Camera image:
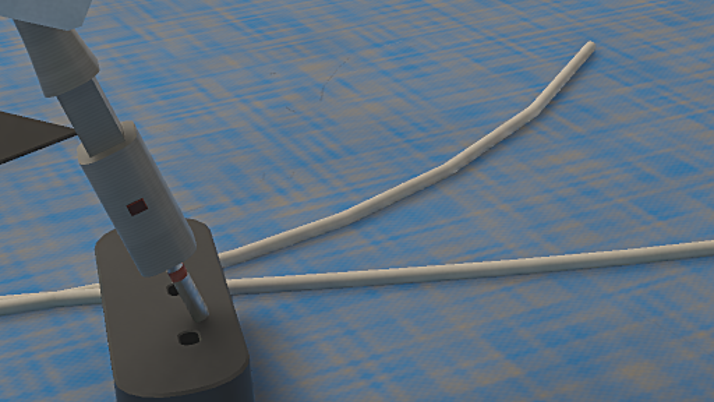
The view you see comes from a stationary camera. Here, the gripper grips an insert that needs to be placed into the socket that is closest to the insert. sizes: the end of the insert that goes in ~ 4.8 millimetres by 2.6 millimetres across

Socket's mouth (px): (189, 337)
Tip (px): (200, 314)
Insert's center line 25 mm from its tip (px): (130, 185)
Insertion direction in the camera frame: [0.04, 0.95, 0.30]
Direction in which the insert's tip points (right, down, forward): [0.35, 0.86, 0.38]
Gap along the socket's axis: 0.6 mm
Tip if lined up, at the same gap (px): (188, 334)
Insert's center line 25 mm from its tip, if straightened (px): (182, 169)
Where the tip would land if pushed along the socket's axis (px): (201, 318)

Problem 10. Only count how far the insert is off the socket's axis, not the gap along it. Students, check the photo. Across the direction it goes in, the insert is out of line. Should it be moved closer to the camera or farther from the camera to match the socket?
Closer

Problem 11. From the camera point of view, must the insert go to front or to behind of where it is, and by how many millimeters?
To front, 6.5 mm

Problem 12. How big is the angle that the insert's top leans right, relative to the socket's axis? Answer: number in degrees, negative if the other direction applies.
-19

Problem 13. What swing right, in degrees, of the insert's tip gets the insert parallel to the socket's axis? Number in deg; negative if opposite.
-19

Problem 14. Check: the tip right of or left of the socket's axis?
Right

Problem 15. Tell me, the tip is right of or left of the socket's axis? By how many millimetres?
2.2 mm right
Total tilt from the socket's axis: 19°
